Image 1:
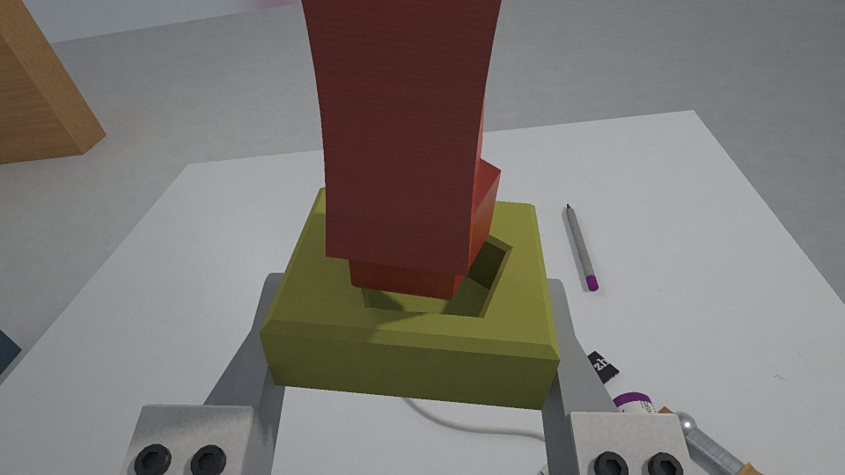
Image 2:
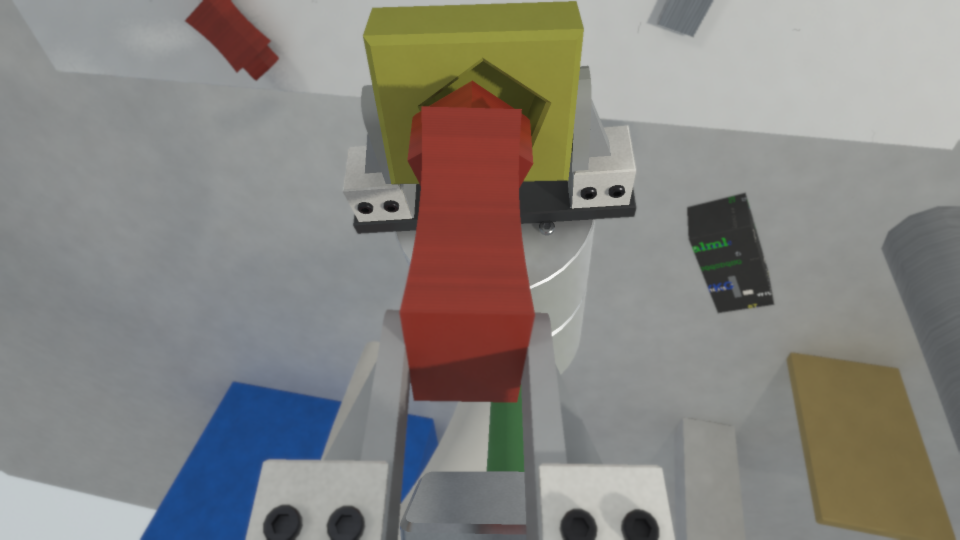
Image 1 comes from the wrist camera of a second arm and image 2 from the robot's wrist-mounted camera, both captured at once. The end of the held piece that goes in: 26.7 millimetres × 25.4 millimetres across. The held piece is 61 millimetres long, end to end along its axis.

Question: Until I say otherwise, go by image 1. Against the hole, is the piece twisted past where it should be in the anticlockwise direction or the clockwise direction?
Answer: clockwise
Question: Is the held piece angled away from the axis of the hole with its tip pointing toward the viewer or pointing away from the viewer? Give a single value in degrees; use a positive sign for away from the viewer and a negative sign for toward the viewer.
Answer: 6
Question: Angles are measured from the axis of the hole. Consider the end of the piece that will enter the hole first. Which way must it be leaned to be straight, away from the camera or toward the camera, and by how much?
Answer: Toward the camera, 6°
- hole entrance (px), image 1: (429, 258)
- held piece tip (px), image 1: (412, 246)
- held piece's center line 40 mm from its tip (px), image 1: (419, 20)
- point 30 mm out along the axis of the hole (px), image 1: (440, 103)
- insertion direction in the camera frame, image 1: [-0.04, 0.76, 0.64]
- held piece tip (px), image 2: (471, 129)
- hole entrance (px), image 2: (484, 123)
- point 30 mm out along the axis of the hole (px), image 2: (484, 206)
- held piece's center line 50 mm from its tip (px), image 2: (467, 309)
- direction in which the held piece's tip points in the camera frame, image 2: [0.00, -0.80, 0.60]
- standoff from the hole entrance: 2.5 mm
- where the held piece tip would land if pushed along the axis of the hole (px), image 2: (471, 123)
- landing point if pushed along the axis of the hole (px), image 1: (412, 256)
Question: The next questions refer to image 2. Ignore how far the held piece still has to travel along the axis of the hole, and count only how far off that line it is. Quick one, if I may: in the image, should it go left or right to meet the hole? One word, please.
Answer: right
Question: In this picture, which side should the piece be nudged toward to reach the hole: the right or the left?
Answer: It should be nudged toward the right.
